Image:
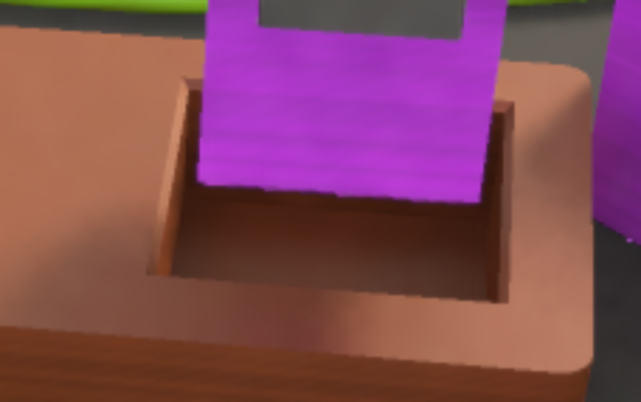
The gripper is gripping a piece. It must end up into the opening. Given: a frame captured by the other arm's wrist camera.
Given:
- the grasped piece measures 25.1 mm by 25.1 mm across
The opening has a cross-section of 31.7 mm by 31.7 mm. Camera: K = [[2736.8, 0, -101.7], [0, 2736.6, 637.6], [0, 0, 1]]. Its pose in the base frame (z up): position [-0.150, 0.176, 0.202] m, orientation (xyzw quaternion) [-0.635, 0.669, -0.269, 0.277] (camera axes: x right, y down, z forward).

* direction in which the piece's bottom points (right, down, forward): [0.03, 0.71, 0.70]
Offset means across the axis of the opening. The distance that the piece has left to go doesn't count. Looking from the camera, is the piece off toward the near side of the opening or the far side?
Near side
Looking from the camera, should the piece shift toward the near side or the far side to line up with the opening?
Far side
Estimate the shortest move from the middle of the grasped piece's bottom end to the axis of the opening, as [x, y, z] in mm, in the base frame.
[2.9, -0.4, 0.0]
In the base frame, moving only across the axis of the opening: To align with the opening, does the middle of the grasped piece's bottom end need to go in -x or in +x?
+x
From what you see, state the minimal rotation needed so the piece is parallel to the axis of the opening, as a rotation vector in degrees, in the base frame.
[0, 0, 0]
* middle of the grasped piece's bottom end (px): [344, 122]
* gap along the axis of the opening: 9.1 mm
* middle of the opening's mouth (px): [336, 184]
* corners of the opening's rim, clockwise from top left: [189, 82], [505, 105], [499, 298], [155, 270]
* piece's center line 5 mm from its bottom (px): [349, 76]
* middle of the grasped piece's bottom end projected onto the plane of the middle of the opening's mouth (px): [336, 202]
